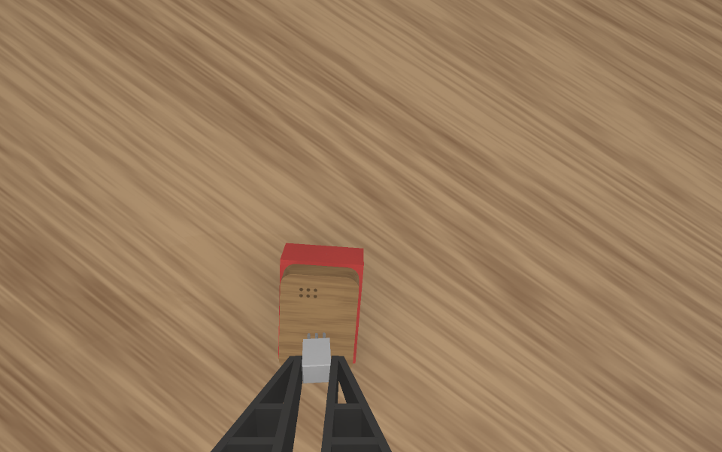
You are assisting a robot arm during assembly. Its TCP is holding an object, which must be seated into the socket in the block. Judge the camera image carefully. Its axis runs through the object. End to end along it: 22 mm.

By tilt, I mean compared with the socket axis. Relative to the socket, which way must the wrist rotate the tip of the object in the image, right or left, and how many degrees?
Right, 4.2 degrees
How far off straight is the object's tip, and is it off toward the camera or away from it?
5.3°, away from the camera
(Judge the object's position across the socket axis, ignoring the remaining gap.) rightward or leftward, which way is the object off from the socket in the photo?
rightward
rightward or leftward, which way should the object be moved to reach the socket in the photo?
leftward
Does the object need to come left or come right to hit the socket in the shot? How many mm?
Left, 5.4 mm
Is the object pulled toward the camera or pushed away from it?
pushed
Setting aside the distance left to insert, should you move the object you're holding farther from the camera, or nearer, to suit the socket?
Nearer
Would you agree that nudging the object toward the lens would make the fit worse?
No
